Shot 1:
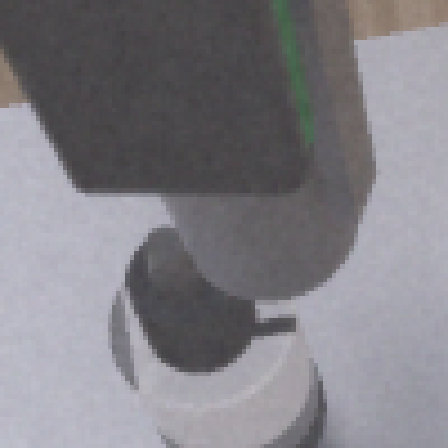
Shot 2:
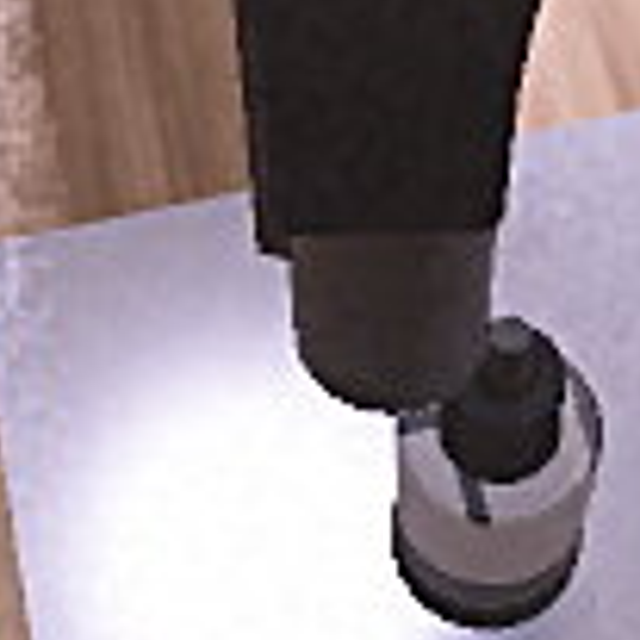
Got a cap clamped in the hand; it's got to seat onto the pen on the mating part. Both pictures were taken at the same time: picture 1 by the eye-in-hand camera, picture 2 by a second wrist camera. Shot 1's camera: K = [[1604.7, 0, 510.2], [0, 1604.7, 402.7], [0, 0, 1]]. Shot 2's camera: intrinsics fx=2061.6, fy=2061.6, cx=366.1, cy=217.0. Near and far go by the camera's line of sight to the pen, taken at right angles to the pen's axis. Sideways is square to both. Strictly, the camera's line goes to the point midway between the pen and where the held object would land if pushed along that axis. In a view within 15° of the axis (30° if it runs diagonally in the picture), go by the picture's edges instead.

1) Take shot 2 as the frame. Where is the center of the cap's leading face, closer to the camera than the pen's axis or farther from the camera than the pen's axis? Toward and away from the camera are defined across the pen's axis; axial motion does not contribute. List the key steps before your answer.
Shot 2: leading end at (390, 330), pen at (511, 333)
Shot 1: leading end at (271, 219), pen at (163, 243)
Let g be the gap along the axis, d the offset away from shot 2's camera, and s the offset to the right in shot 2
s ≈ -10.3 mm
In shot 2 it looks -1.1 mm out along the axis: 0.45 g + 0.89 d + 0.06 s = -1.1
In shot 1 it looks -2.0 mm out along the axis: 0.46 g - 0.74 d + 0.48 s = -2.0
Solving: g = 3.0 mm, d = -2.1 mm
=> Closer
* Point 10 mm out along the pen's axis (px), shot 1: (140, 195)
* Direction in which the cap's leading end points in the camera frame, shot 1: [0.00, 0.28, 0.96]
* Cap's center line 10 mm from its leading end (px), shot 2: (391, 269)
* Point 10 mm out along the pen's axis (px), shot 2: (518, 278)
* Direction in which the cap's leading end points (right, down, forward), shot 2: [0.01, 0.54, 0.84]
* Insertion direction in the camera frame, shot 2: [0.00, 0.50, 0.87]
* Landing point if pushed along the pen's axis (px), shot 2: (390, 346)
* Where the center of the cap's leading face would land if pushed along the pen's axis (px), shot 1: (275, 233)
